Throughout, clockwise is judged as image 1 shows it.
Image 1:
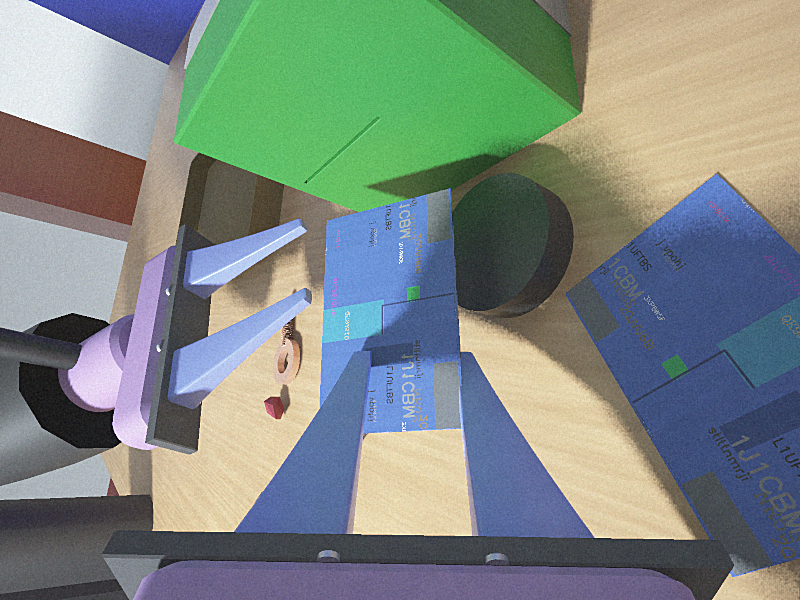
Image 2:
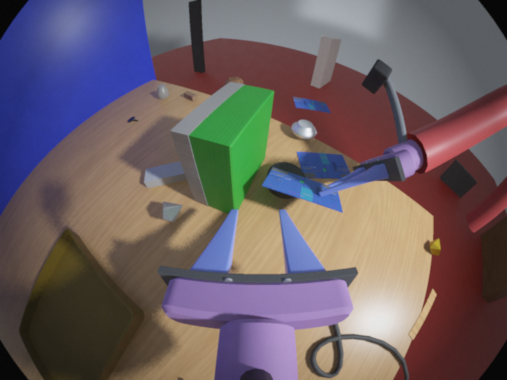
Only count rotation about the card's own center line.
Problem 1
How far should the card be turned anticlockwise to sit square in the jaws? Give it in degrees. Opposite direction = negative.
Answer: -24
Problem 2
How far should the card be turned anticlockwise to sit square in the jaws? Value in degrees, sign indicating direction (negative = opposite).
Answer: -24
